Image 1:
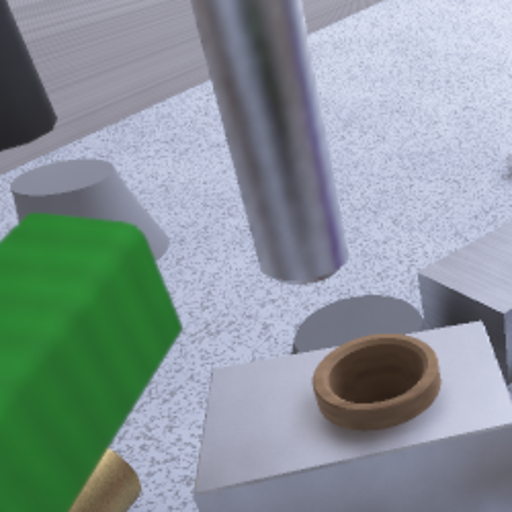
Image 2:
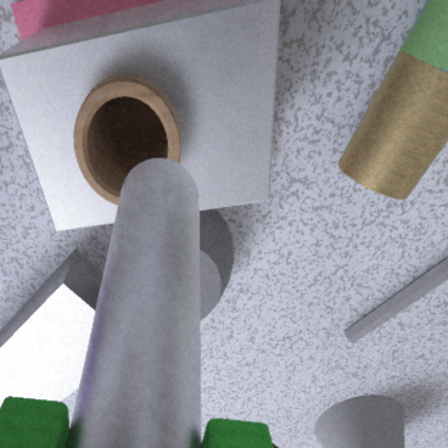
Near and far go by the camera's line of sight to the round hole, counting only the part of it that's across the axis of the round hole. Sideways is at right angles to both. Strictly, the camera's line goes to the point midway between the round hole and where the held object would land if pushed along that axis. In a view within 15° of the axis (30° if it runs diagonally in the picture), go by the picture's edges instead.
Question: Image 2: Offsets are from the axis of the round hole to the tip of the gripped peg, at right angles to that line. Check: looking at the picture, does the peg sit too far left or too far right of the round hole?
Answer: Too far right
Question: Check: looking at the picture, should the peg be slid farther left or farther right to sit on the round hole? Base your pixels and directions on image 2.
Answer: Farther left
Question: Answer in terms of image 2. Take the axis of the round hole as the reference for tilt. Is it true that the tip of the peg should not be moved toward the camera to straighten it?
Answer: Yes
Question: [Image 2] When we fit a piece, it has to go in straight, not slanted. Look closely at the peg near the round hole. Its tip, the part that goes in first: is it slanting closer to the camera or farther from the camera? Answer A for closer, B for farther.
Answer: A
